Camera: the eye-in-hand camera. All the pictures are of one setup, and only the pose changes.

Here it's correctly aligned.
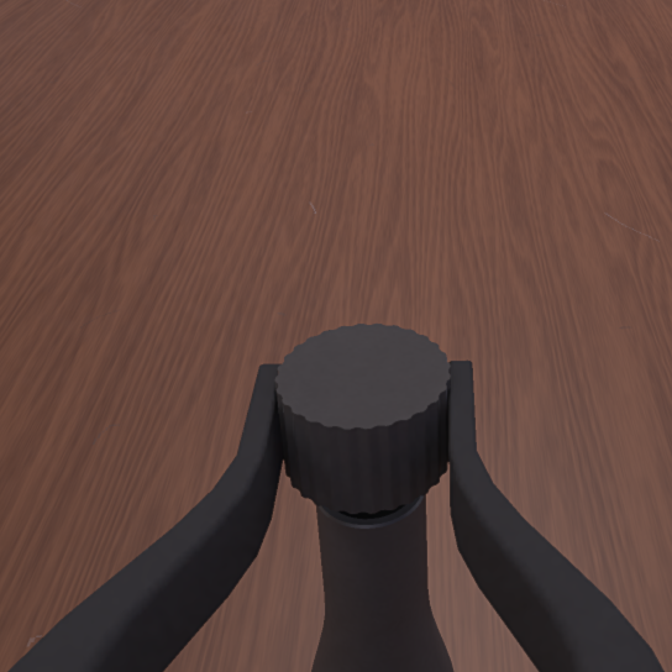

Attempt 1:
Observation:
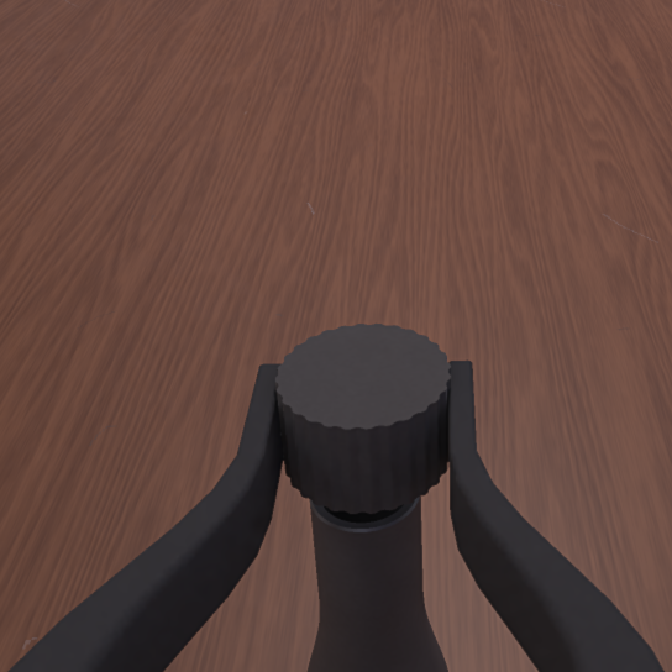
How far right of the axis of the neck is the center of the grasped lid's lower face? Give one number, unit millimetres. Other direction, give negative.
0.7
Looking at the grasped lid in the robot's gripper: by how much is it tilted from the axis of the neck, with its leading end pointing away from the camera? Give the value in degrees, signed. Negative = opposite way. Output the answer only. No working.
0
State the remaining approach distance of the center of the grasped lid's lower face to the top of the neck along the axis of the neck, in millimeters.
5.5 mm

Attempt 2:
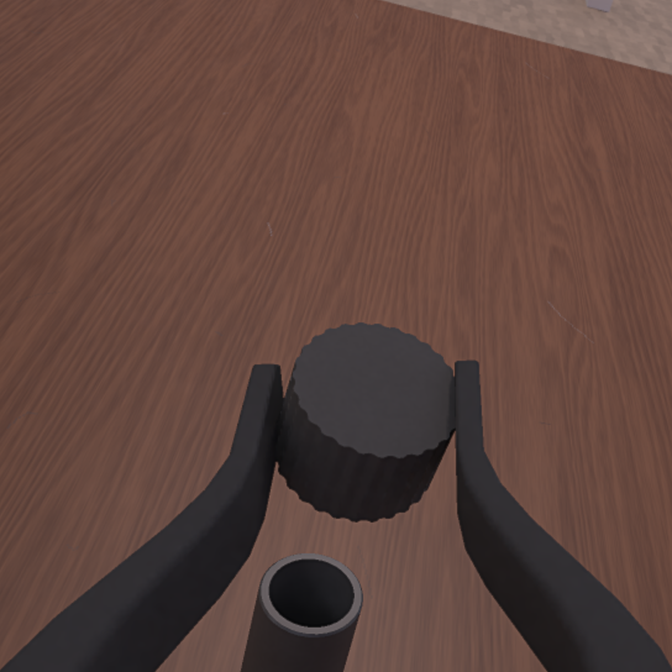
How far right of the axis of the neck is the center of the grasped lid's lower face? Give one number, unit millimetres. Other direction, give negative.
0.9
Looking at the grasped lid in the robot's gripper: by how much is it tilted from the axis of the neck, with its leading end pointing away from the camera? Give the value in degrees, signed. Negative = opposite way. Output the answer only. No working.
10
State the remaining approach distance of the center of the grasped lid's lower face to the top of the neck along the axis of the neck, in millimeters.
23.5 mm

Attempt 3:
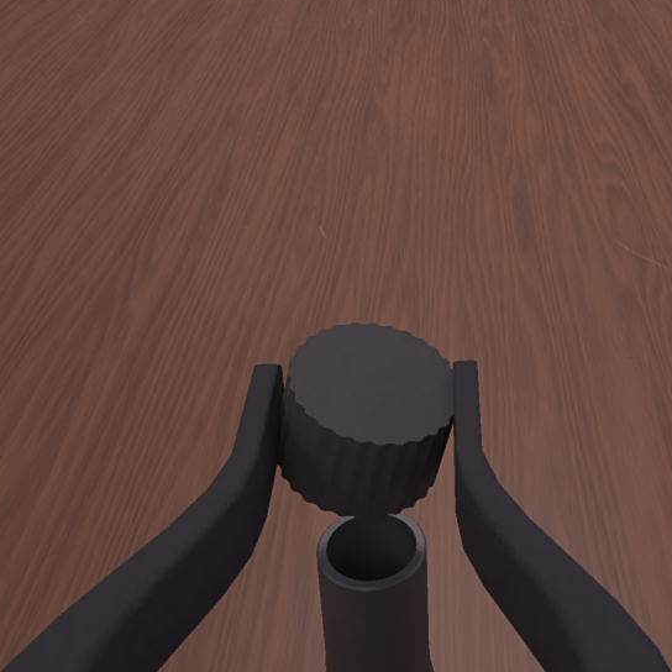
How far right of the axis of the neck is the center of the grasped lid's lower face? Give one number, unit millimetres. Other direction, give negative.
-1.0
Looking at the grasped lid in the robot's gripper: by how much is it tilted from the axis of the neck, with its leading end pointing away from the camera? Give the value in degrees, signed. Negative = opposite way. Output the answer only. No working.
7
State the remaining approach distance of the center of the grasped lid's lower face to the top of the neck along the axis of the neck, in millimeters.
12.2 mm

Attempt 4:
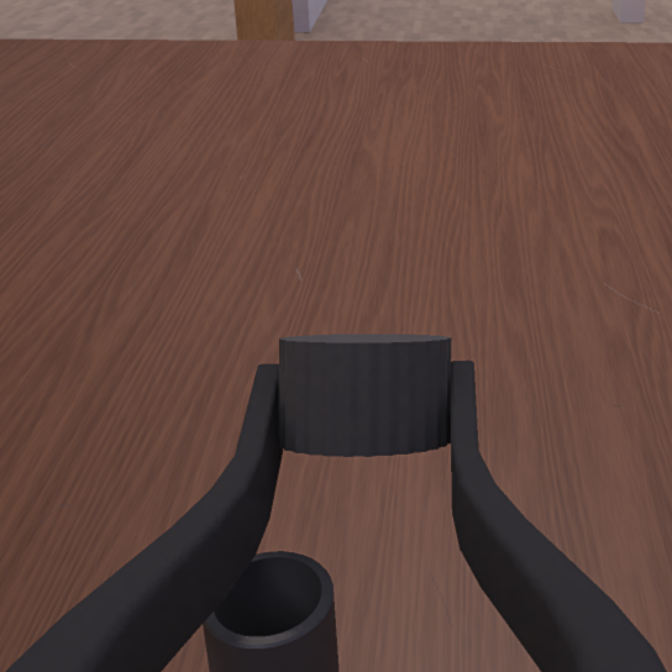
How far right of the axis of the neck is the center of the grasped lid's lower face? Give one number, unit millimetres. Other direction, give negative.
12.2
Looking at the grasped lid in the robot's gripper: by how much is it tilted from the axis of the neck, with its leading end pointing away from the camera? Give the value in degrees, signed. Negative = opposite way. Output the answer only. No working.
-28
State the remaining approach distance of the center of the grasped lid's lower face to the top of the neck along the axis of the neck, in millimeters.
7.1 mm

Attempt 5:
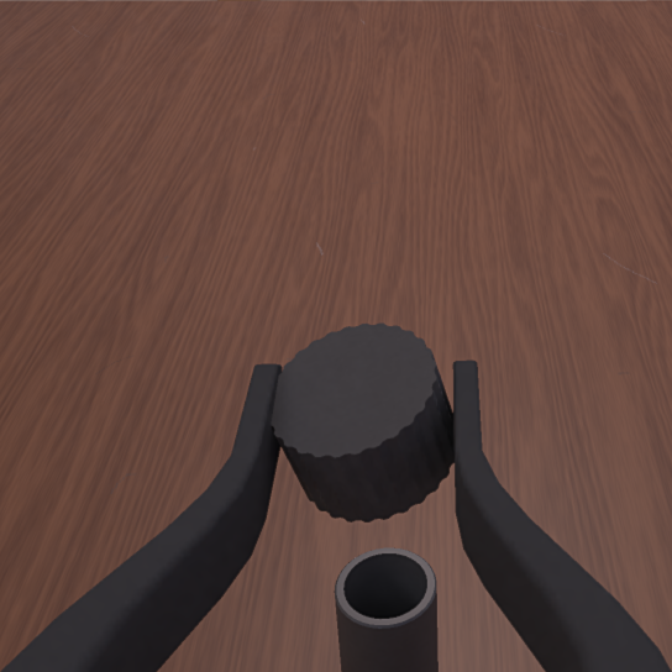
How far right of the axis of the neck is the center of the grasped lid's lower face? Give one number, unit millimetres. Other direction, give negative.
0.1
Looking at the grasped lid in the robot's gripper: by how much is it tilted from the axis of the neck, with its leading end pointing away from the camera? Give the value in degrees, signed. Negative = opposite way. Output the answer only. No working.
9
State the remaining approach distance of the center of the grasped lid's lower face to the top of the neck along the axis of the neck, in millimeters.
24.1 mm

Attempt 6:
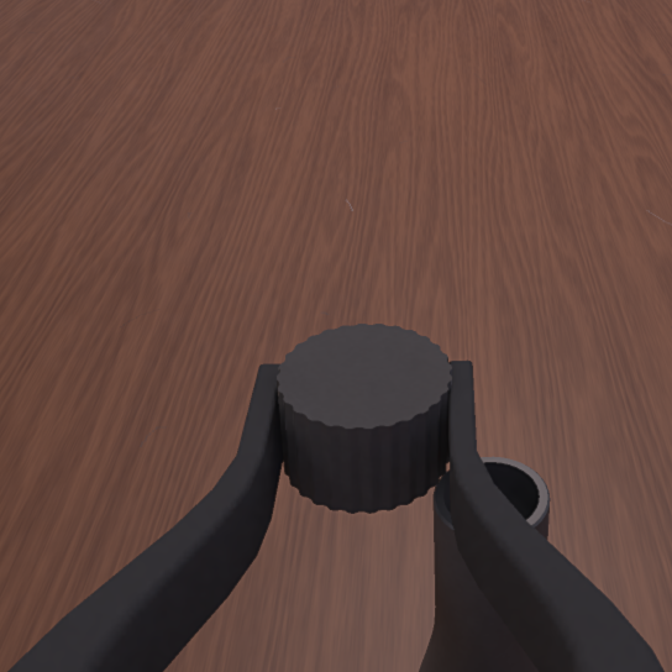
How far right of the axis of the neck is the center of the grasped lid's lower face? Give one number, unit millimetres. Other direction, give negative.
-15.1
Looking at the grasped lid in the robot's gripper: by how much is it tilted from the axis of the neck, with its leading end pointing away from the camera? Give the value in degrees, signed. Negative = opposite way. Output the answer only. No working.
0
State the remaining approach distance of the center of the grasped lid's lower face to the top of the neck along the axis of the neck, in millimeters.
0.7 mm

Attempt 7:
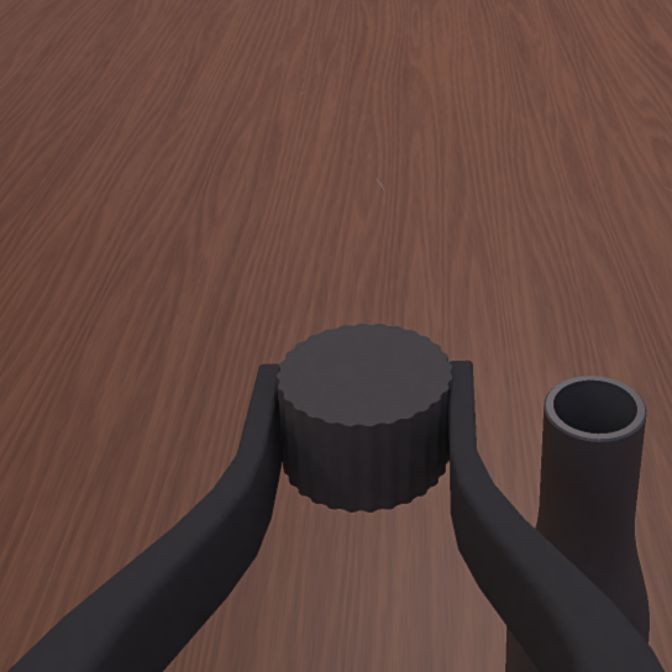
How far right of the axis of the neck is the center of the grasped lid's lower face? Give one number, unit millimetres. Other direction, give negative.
-29.8
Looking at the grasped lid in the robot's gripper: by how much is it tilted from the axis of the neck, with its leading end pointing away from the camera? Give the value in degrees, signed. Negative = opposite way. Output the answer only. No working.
-2
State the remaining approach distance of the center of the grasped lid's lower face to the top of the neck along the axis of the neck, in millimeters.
2.3 mm
